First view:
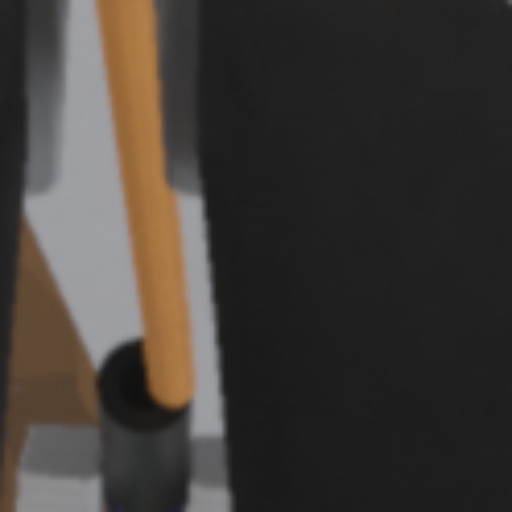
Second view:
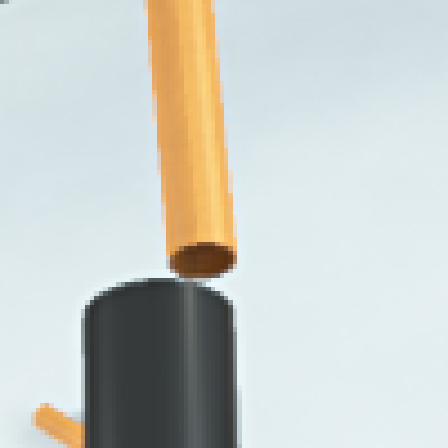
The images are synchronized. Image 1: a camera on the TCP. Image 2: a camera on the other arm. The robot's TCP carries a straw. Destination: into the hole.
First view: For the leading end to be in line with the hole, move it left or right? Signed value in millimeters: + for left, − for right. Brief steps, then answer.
Leading end at (173,383), hole at (144,384)
Gap along the axis ≈ 4.5 mm
Pushed straight in, it lands at (173,397)
Its miss has a component of 28.7 px right
Scale that way ≈ 7.79 px/mm
Offset = 28.7 / 7.79 = 3.7 mm
=> 3.7

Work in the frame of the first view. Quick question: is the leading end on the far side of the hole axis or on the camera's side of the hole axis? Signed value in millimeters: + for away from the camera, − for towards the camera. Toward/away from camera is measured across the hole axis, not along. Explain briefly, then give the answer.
The first view: leading end at (173,383), hole at (144,384)
The second view: leading end at (203,261), hole at (158,318)
Let g be the gap along the axis, d the offset away from the first view's camera, and s the offset to the right in the first view
s ≈ 3.7 mm
In the first view it looks 0.2 mm out along the axis: 0.38 g + 0.93 d - 0.02 s = 0.2
In the second view it looks 4.6 mm out along the axis: 0.87 g - 0.5 d - 0.02 s = 4.6
Solving: g = 4.5 mm, d = -1.5 mm
=> -1.5

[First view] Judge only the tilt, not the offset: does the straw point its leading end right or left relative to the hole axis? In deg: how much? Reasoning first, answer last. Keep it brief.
Leading end at (173,383)
50 mm back along its center line: (150,190)
If it were straight, that would be at (175,191)
The difference has a component of 24.8 px left
At about 9.53 px/mm, that's 24.8 / 9.53 = 2.6 mm
Its rear end leans asin(2.6 / 50) = 3° that way, so its leading end points right
=> 3° right
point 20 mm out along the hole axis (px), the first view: (143,317)
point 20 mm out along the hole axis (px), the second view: (154,115)
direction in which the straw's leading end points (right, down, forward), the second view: [0.07, 0.92, -0.38]
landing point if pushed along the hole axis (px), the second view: (204,308)

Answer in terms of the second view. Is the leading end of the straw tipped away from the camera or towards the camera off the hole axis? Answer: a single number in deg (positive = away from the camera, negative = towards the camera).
0
